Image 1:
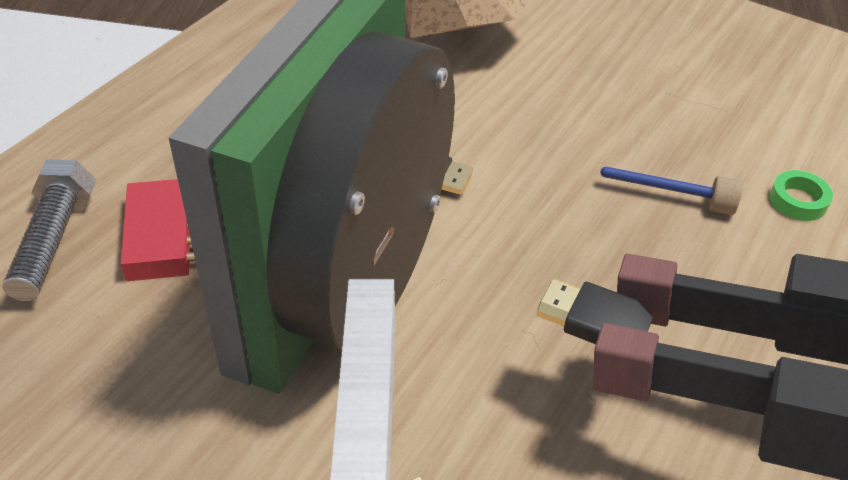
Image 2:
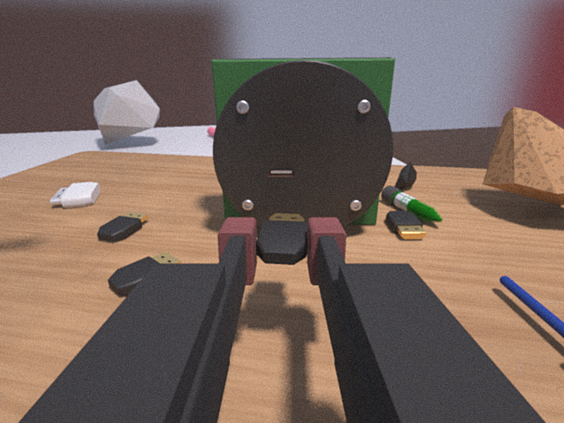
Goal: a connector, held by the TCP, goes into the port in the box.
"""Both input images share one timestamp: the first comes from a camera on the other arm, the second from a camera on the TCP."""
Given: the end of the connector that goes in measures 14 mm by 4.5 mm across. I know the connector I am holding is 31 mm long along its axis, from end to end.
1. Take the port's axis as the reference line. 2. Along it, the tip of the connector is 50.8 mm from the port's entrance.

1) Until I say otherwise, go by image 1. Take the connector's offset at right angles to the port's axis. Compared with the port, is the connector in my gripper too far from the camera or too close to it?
It's too far from the camera.

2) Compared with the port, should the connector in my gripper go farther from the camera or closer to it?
It should go closer to the camera.

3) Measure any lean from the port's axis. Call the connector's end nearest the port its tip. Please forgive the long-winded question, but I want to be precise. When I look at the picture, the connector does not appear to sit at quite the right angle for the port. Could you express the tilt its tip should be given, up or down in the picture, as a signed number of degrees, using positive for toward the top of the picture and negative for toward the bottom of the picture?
-3°

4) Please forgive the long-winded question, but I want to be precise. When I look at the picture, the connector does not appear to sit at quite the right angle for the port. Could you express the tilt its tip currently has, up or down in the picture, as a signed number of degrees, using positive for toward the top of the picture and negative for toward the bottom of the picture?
+3°

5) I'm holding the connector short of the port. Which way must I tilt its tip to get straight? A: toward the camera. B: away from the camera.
A

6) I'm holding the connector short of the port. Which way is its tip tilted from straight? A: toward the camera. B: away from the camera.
B
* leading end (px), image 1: [545, 295]
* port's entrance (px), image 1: [383, 244]
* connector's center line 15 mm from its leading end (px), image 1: [593, 313]
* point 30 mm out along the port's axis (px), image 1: [476, 273]
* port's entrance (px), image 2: [281, 172]
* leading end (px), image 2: [287, 218]
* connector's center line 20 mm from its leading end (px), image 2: [282, 242]
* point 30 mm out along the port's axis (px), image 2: [279, 191]
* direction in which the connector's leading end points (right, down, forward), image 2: [0.09, -0.41, 0.91]
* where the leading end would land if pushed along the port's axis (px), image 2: [288, 179]
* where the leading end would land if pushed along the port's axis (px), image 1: [388, 244]

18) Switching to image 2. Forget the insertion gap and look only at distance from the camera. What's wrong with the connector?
Too far from the camera.

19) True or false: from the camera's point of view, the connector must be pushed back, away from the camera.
False
